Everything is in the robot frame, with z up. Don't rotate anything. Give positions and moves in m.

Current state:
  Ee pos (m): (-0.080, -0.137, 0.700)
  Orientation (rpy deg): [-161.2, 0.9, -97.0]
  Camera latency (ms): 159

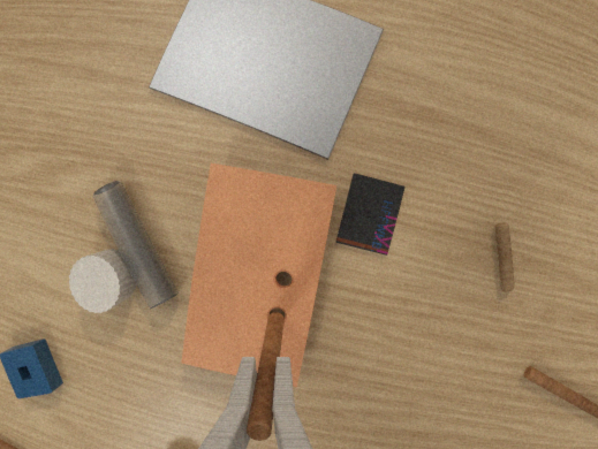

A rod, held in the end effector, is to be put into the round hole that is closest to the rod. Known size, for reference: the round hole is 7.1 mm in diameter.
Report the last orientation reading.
[-161.2, 0.9, -97.0]
